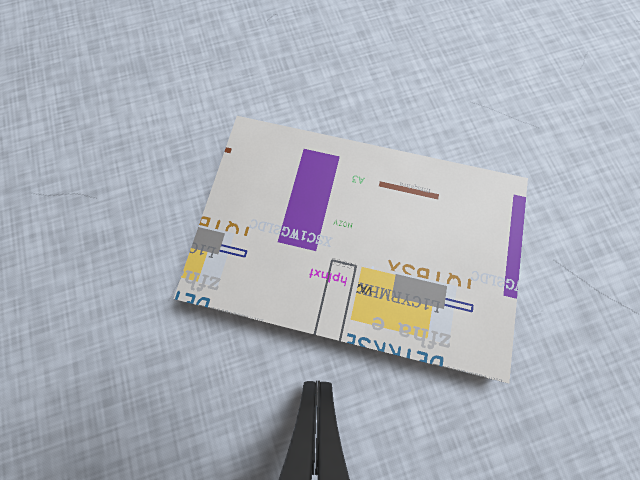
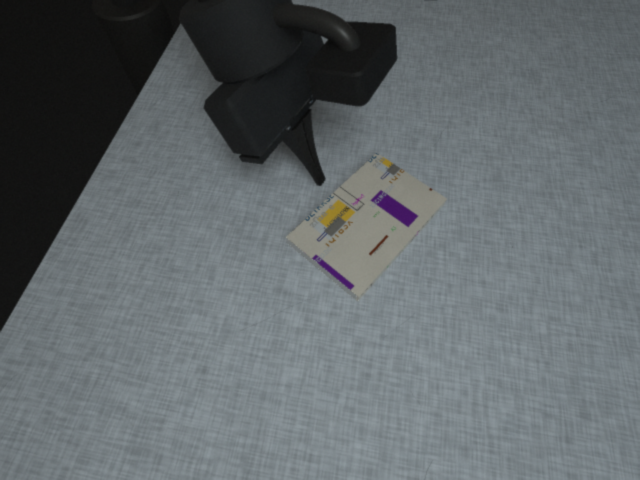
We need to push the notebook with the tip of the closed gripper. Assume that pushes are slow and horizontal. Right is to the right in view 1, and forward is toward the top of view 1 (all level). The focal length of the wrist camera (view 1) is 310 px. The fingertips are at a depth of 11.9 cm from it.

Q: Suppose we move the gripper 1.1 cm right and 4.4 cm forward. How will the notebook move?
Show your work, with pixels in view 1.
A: The push goes from [317, 386] to [344, 273].
In view 1, it goes mostly up.
The center of mass is at [357, 238].
The push's line passes through the center of mass.
Pushing up, through the center of mass, slides it with almost no turn.
Answer: It slides along with almost no turn.

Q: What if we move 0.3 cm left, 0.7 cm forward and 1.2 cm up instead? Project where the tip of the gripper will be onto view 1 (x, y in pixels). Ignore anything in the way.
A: [308, 372]

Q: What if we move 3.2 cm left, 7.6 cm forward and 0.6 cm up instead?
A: [243, 194]

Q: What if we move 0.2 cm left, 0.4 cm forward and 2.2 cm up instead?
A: [312, 389]

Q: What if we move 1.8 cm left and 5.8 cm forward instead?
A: [276, 240]
